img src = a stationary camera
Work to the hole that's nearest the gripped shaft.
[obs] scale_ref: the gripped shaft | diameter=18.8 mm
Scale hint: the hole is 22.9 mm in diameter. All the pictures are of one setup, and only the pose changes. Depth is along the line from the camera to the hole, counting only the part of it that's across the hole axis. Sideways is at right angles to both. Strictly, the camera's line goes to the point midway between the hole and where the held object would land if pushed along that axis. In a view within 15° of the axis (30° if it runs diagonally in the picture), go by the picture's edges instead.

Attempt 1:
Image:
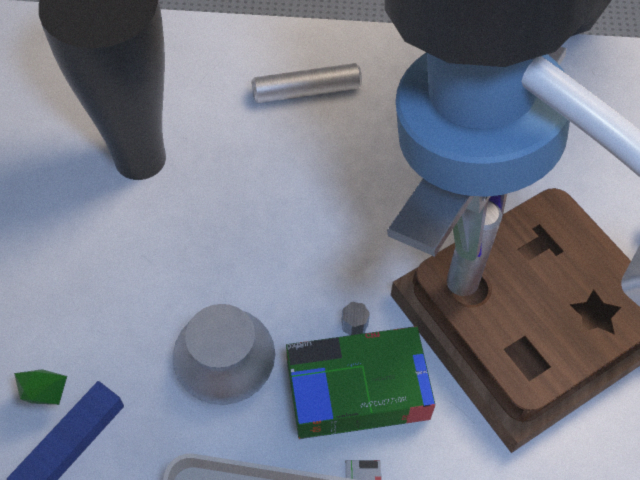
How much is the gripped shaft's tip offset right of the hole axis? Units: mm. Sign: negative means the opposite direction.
-4.8

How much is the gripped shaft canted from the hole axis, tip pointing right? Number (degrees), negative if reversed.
0

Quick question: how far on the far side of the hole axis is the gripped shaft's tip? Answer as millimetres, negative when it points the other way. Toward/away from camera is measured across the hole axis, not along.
-4.7

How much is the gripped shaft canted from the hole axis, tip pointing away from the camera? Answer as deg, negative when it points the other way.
0

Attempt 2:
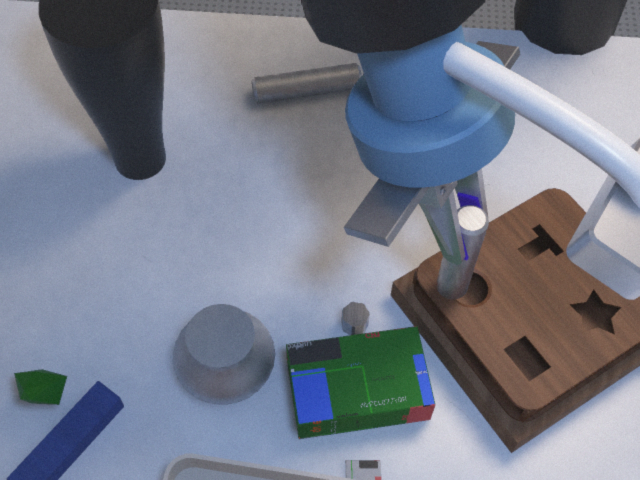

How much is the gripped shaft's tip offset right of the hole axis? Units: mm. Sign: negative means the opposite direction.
-10.2

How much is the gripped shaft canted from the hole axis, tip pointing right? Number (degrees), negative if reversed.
0

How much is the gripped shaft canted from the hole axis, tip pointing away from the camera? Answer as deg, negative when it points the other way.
0
